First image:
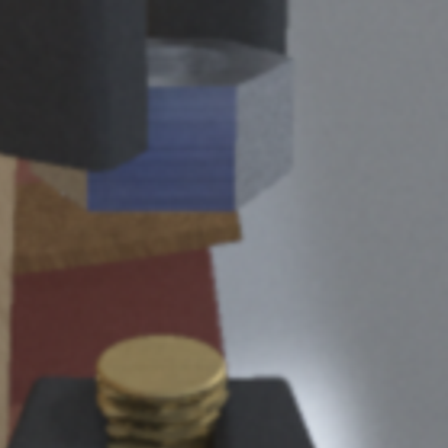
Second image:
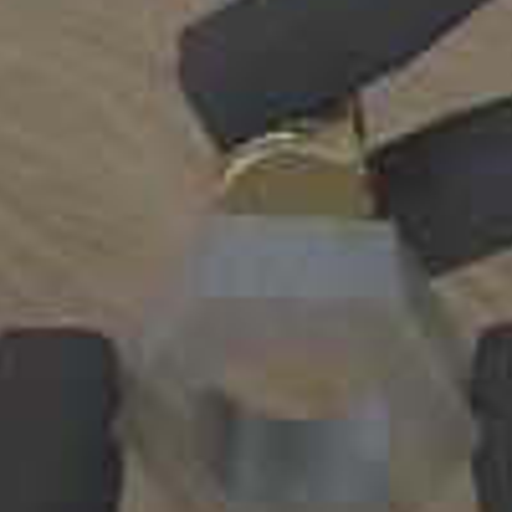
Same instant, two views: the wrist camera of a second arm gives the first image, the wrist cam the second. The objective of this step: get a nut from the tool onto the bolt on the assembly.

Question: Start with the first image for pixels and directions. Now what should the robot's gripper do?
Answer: It's lined up and straight, so slide it straight on.
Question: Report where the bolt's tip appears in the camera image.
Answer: x=161, y=362
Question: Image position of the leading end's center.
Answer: x=161, y=175
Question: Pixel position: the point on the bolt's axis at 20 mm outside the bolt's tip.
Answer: x=161, y=213
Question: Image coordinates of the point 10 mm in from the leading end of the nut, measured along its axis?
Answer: x=161, y=91
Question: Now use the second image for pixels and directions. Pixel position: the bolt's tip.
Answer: x=293, y=213
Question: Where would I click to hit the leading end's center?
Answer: x=295, y=343
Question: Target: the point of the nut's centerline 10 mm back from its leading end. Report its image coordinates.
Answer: x=296, y=407
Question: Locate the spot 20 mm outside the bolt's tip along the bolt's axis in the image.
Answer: x=295, y=316
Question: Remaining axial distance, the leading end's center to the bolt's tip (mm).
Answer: 25 mm
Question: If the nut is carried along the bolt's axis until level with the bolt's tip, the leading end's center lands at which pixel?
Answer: x=293, y=213
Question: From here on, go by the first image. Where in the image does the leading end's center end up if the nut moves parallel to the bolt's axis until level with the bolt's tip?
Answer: x=161, y=362
